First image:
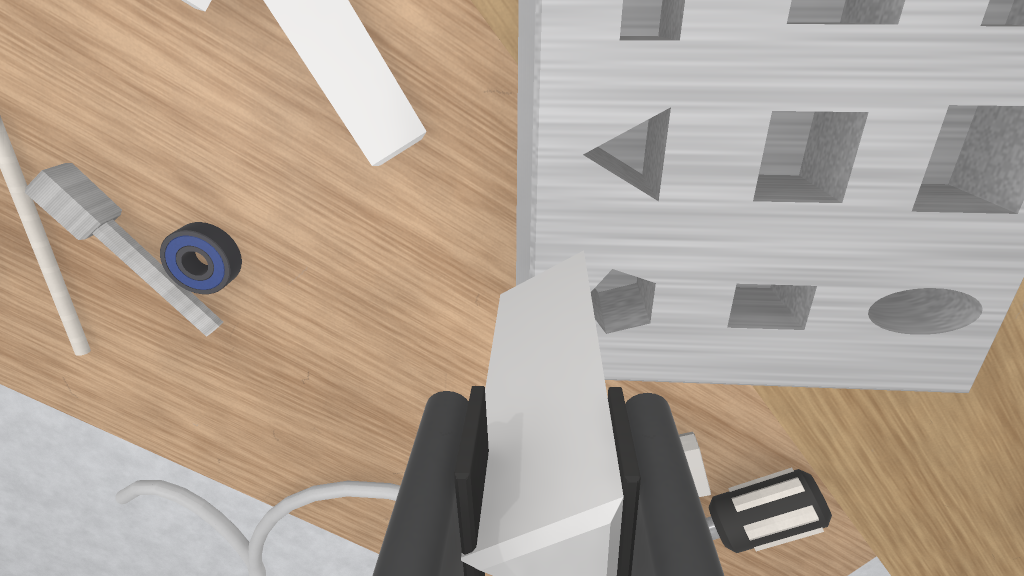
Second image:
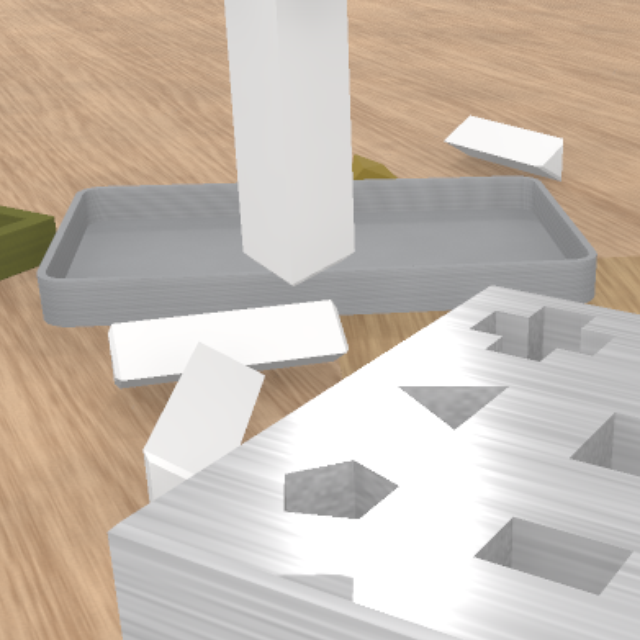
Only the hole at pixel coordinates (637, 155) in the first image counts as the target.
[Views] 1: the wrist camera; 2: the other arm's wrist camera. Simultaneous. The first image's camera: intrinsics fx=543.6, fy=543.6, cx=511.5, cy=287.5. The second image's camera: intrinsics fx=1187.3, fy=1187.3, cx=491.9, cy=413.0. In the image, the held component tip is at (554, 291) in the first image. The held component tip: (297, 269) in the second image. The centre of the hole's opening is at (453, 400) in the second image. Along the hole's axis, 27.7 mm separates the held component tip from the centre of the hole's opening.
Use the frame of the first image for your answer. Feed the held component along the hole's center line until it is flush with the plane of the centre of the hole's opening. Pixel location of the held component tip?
(553, 239)
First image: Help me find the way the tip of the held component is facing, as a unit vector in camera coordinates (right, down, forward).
[0.06, -0.45, 0.89]
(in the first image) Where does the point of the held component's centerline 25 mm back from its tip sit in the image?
(557, 365)
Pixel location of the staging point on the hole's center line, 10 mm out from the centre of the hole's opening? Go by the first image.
(644, 166)
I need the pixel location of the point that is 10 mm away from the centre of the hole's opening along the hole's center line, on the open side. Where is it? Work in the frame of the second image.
(454, 349)
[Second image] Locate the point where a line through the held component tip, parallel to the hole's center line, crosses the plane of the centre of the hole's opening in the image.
(305, 421)
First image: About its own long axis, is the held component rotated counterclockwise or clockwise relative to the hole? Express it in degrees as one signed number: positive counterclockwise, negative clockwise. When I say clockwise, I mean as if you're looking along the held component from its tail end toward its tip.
2.0
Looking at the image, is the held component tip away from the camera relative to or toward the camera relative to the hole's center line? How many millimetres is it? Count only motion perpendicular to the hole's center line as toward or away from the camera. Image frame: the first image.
14.0 mm away
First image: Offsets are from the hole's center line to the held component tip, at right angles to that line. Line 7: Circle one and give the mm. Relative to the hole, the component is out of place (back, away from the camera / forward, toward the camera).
Back, away from the camera, 14.0 mm
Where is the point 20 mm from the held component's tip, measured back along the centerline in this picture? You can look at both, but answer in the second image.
(290, 146)
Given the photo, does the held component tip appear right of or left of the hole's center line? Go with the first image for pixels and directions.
left
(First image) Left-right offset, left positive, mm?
23.3 mm
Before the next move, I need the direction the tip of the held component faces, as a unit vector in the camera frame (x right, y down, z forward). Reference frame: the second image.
[-0.02, 0.90, 0.44]
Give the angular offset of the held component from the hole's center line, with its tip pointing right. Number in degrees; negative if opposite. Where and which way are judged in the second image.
0.0
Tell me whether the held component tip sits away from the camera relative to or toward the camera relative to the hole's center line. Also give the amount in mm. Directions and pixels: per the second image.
7.4 mm toward
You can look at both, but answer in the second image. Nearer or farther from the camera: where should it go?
farther
